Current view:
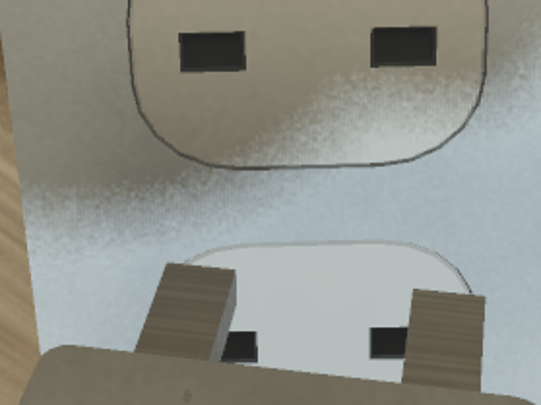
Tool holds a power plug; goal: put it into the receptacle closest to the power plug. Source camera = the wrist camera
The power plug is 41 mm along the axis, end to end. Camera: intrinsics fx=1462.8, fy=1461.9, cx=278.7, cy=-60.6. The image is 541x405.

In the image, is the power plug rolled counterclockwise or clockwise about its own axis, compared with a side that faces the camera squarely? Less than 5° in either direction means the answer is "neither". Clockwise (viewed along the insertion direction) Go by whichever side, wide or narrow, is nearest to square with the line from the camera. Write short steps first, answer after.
Across its leading end, its midline runs from (168, 276) to (484, 310)
Square to the camera, that would run from (169, 258) to (481, 329)
So it's rolled about 8° counterclockwise
Final answer: Counterclockwise

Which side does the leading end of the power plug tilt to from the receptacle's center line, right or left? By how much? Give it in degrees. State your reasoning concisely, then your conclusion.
Leading end at (324, 293)
10 mm back along its center line: (307, 370)
If it were straight, that would be at (328, 372)
The difference has a component of 20.9 px left
At about 12.08 px/mm, that's 20.9 / 12.08 = 1.7 mm
Its rear end leans asin(1.7 / 10) = 10° that way, so its leading end points right
Final answer: 10° right
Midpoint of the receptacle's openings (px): (308, 49)
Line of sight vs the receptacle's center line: 30°
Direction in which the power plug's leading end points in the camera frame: [0.16, -0.43, 0.89]
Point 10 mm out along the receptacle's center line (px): (311, 96)
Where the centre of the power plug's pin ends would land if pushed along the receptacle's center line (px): (309, 50)
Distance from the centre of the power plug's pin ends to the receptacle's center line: 0.2 mm
